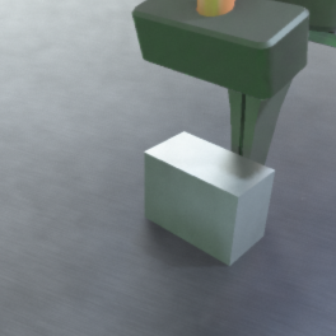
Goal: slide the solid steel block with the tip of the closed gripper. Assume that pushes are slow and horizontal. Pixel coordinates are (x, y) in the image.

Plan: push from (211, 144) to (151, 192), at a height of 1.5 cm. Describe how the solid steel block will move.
It slides, and turns counterclockwise by about 50° (seen from above).
